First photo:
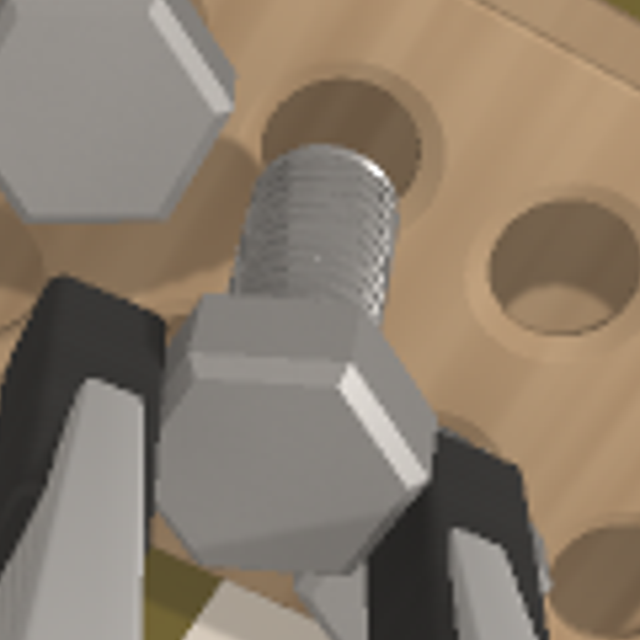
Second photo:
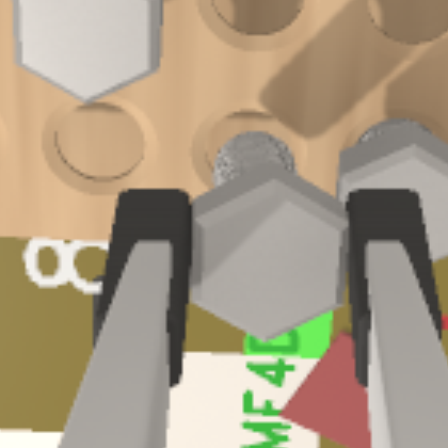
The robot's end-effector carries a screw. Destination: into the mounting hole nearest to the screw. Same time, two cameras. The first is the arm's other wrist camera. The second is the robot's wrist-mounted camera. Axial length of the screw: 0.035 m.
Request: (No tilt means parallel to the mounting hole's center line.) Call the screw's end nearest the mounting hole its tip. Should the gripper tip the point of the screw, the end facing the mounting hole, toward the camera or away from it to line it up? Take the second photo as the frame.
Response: Toward the camera

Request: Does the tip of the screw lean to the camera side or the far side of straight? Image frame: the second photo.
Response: It leans to the far side, by 9°.

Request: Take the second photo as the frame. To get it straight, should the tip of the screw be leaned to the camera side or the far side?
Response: Lean it 9° to the camera side.

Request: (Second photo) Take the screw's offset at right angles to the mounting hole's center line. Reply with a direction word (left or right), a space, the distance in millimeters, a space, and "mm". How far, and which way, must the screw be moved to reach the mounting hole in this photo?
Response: left 0.8 mm

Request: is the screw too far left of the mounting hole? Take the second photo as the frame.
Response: no

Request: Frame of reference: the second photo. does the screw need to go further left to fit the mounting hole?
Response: yes

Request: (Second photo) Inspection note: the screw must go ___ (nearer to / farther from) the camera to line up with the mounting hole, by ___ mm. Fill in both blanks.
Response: Farther from, 1.4 mm

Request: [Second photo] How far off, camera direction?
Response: 1.4 mm too close to the camera.

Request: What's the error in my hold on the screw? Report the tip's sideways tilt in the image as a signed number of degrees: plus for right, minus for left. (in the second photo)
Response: -4°

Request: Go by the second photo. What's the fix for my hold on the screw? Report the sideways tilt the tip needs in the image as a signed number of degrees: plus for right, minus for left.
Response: 4°
